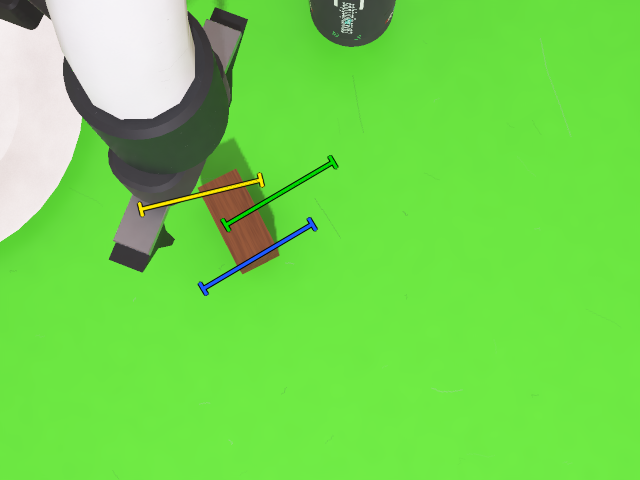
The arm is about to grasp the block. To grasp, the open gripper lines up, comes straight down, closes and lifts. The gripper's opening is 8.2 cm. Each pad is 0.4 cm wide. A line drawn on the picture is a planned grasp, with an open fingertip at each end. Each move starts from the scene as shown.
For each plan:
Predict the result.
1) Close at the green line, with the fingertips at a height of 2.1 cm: A finger hits the block on the way in.
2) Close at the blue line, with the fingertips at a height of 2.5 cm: It's held firmly, and lifts cleanly.
